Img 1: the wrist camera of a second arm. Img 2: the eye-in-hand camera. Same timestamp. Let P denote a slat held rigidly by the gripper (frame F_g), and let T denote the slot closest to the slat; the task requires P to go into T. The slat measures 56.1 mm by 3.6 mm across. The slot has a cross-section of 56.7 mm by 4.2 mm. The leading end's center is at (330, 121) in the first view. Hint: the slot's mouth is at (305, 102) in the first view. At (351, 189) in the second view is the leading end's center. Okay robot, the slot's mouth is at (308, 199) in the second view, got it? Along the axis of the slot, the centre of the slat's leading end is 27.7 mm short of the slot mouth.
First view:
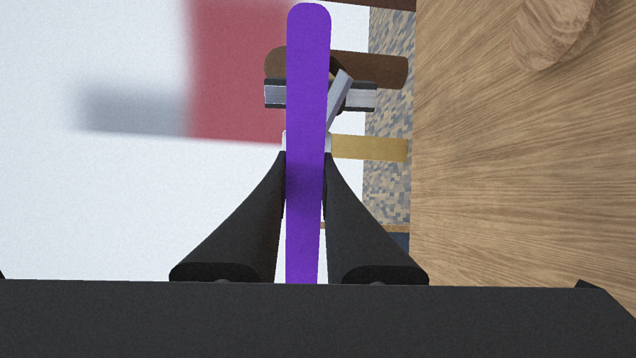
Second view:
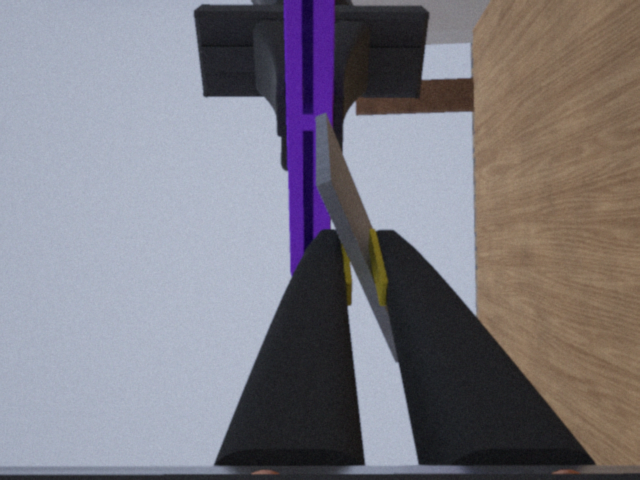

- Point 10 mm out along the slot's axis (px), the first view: (305, 99)
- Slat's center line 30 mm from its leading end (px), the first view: (327, 111)
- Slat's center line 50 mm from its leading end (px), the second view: (364, 265)
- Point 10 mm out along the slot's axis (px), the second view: (307, 209)
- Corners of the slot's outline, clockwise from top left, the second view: (302, 130), (313, 130), (313, 260), (303, 260)
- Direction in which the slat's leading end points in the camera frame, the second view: [-0.01, -0.48, 0.88]
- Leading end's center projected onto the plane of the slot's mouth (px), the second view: (347, 163)
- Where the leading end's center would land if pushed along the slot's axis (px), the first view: (333, 132)
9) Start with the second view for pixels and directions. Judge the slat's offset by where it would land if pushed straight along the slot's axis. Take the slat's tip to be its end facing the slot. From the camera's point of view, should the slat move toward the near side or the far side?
Toward the far side.
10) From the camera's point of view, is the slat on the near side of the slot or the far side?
The near side.
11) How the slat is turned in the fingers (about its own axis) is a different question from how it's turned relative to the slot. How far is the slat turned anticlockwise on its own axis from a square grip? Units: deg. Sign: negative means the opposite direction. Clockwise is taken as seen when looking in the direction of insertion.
+23
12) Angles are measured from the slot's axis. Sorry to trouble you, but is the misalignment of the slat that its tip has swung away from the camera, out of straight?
No
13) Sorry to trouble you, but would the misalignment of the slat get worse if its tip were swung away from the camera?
No
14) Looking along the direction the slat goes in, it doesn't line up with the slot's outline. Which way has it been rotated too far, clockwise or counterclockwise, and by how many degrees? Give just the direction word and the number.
counterclockwise 23
